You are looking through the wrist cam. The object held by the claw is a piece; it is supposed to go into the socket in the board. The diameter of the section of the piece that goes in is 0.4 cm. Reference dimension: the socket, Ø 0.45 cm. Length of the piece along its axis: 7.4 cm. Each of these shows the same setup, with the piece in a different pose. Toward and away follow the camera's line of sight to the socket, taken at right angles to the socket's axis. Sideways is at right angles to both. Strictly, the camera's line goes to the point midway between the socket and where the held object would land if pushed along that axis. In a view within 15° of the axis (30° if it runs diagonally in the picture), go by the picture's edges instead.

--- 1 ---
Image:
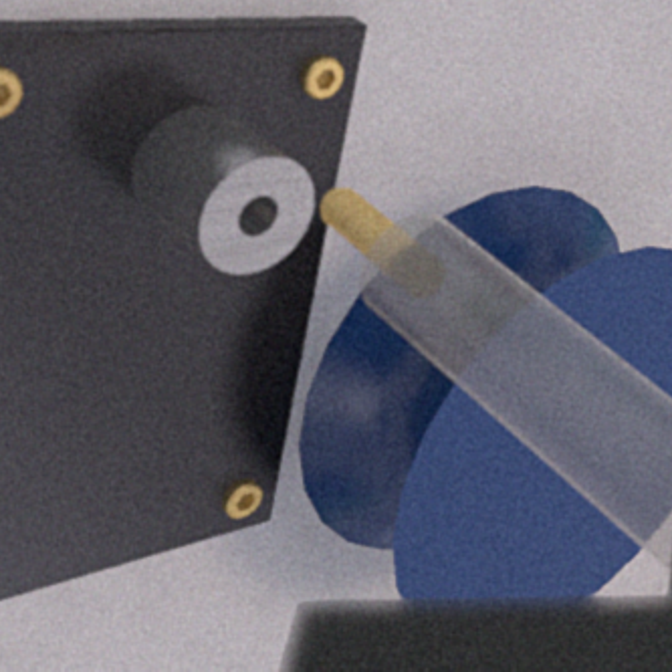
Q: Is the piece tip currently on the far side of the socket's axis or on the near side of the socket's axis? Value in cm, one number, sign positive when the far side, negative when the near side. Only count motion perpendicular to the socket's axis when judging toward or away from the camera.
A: -0.34
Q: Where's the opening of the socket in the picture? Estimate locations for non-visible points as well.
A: (258, 216)

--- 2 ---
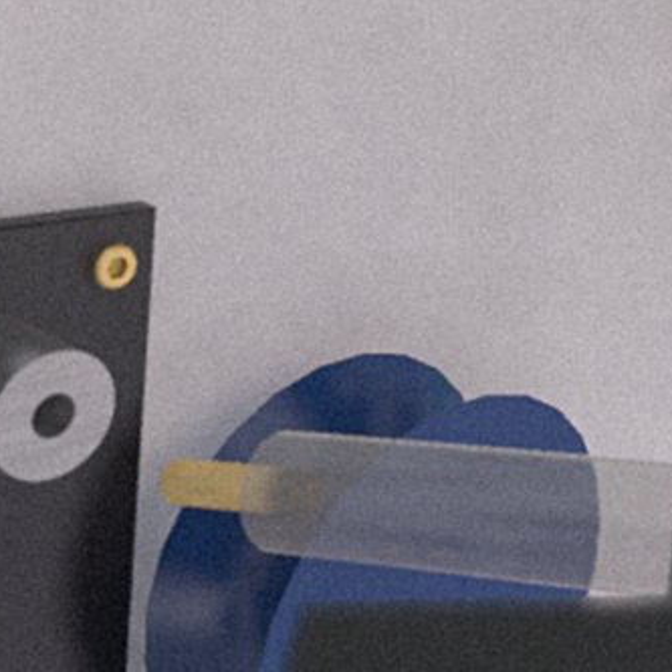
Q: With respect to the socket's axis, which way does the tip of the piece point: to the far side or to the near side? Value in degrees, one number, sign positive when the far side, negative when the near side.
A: -2
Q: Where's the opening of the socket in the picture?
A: (53, 415)

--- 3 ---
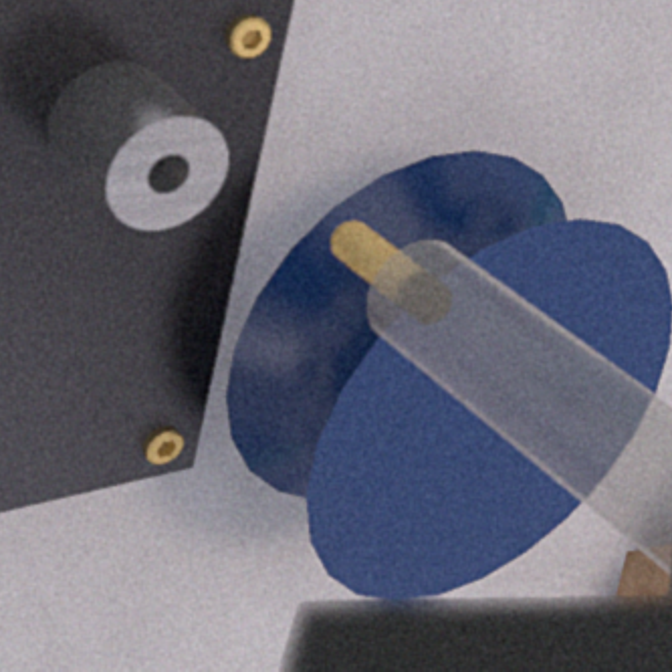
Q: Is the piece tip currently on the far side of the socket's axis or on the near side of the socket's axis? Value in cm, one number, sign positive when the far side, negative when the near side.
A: 0.38
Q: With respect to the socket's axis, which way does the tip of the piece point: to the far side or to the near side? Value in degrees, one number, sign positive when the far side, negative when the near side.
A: 5
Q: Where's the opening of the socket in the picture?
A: (168, 174)

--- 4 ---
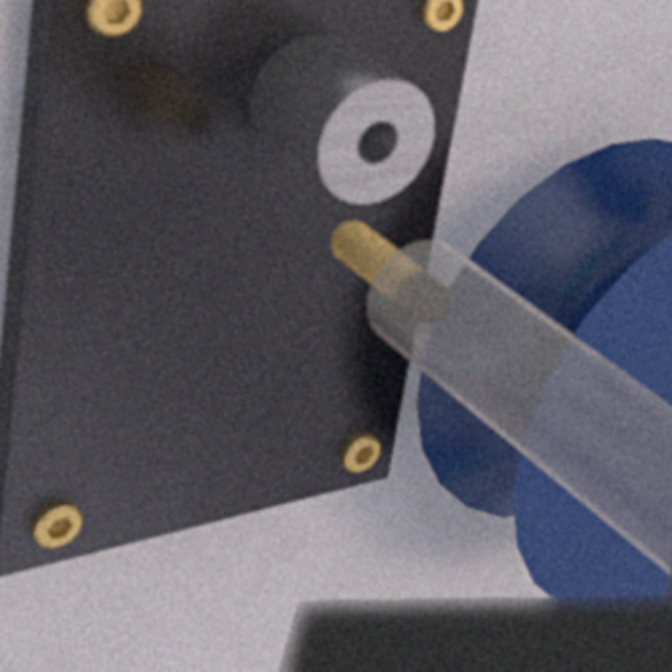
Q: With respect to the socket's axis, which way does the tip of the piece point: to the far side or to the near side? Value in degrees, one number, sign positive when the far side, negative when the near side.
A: 0
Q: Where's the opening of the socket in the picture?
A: (378, 142)
